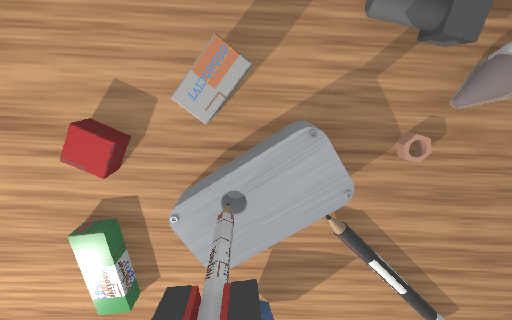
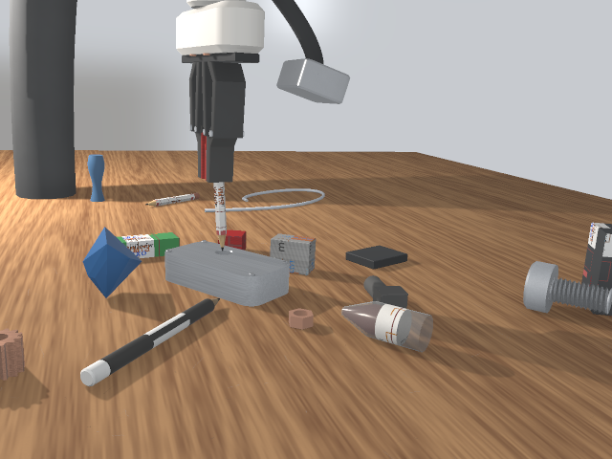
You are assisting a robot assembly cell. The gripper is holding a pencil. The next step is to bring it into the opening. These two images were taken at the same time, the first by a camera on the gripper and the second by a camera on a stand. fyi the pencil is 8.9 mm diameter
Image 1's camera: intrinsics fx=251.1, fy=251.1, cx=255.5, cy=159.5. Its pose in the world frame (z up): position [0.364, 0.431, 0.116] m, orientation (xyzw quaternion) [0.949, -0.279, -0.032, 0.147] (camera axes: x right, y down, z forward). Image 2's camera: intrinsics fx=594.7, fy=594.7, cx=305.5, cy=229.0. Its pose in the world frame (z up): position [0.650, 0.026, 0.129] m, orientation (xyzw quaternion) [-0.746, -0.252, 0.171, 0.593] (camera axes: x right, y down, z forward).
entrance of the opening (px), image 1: [234, 203]
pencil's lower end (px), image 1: [228, 203]
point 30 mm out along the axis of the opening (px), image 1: [230, 233]
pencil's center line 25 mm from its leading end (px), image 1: [224, 231]
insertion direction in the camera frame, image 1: [-0.02, -0.30, 0.96]
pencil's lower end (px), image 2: [222, 250]
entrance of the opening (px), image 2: [224, 252]
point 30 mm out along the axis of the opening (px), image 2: [224, 217]
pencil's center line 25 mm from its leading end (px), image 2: [221, 222]
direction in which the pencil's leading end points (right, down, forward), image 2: [0.01, 0.96, 0.27]
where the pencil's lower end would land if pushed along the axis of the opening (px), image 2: [222, 251]
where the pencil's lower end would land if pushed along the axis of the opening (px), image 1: [228, 203]
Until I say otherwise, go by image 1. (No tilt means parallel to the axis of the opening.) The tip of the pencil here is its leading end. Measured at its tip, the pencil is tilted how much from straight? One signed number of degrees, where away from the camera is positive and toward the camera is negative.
-4°
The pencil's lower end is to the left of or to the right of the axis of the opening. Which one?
left
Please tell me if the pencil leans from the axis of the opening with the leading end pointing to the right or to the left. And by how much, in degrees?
left, 1°
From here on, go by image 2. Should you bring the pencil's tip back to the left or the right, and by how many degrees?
The left, 4°
